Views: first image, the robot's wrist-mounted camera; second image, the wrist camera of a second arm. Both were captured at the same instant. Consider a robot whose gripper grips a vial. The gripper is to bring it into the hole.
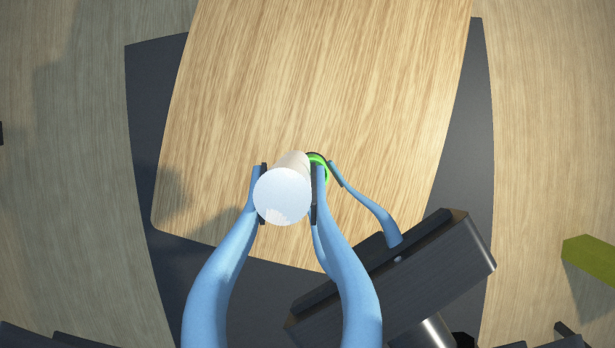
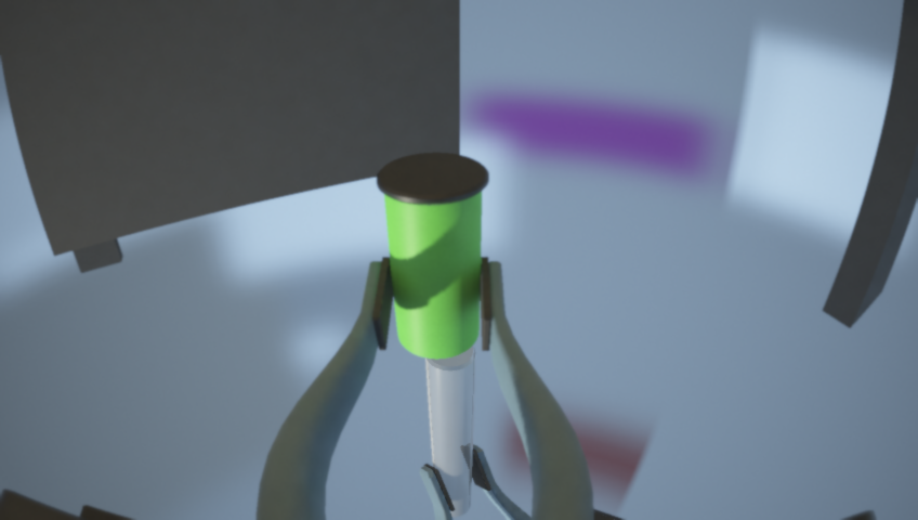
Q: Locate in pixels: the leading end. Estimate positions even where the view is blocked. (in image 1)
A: (295, 164)
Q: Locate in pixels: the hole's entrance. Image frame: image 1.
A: (311, 175)
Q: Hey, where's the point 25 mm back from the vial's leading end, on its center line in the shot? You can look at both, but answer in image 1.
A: (293, 168)
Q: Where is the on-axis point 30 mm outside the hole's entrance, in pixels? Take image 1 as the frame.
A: (311, 181)
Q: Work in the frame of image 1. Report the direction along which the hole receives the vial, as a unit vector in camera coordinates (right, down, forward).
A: [0.01, -0.10, 0.99]
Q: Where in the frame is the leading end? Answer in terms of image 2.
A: (450, 350)
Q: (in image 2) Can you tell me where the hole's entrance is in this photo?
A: (438, 331)
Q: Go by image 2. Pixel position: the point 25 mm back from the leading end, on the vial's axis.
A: (451, 401)
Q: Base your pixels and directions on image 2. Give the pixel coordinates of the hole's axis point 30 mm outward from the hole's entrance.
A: (441, 401)
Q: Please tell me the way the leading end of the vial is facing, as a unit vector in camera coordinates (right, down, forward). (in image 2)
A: [0.01, -0.85, -0.53]
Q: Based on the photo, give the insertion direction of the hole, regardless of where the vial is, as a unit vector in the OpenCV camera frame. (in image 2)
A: [0.00, -0.84, -0.55]
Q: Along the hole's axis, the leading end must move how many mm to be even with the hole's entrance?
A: 19.2 mm
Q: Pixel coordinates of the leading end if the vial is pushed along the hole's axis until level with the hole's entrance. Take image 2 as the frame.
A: (449, 304)
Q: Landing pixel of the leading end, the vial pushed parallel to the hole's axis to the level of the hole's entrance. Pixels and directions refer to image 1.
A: (297, 161)
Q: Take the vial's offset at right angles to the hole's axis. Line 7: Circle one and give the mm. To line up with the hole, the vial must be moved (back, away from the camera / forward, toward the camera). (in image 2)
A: Forward, toward the camera, 11.9 mm
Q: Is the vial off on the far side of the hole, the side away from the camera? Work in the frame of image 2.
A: Yes
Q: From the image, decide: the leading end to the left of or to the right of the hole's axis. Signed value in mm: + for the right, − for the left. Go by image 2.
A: +3.3
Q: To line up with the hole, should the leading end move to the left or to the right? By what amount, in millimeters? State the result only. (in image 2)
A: Left, 3.3 mm
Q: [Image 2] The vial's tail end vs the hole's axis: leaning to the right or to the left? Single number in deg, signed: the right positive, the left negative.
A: -0.4
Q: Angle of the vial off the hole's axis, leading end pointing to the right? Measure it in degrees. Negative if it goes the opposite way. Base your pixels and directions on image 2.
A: +0.4
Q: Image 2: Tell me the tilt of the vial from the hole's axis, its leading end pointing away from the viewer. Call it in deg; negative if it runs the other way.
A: +1.1
